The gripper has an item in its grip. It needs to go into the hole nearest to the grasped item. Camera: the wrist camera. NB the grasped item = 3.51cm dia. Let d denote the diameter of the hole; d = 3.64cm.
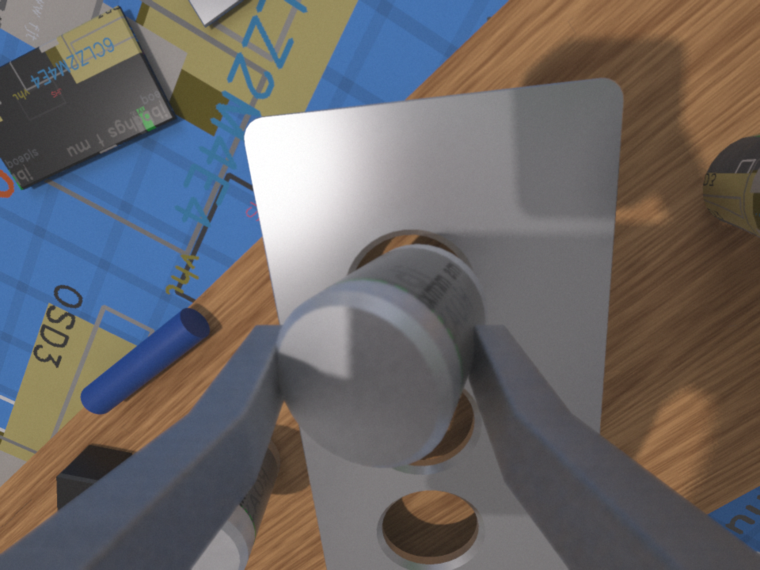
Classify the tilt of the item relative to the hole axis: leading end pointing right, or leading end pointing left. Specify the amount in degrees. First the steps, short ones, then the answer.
Leading end at (422,306)
30 mm back along its center line: (382,354)
If it were straight, that would be at (433,360)
The difference has a component of 49.3 px left
At about 4.89 px/mm, that's 49.3 / 4.89 = 10.1 mm
Its rear end leans asin(10.1 / 30) = 20° that way, so its leading end points right
Answer: right, 20°

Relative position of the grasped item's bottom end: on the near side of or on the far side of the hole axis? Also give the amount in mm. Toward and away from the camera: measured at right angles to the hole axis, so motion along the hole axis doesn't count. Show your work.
Leading end at (422,306), hole at (410,295)
Gap along the axis ≈ 13.7 mm
Pushed straight in, it lands at (419,290)
Its miss has a component of 3.6 px to the near side
Scale that way ≈ 3.12 px/mm
Offset = 3.6 / 3.12 = 1.2 mm
Answer: near side, 1.2 mm

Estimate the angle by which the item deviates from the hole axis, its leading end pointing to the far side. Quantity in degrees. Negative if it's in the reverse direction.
4

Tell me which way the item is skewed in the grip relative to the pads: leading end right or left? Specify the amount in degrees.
right, 22°

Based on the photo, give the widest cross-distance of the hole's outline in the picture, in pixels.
120 px

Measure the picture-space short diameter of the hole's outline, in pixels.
112 px

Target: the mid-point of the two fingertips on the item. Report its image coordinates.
(380,354)

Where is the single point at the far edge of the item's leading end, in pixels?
(429,359)

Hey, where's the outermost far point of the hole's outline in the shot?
(419,348)

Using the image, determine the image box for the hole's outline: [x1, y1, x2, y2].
[350, 236, 470, 349]

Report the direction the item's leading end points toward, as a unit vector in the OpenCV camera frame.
[0.37, -0.28, 0.89]
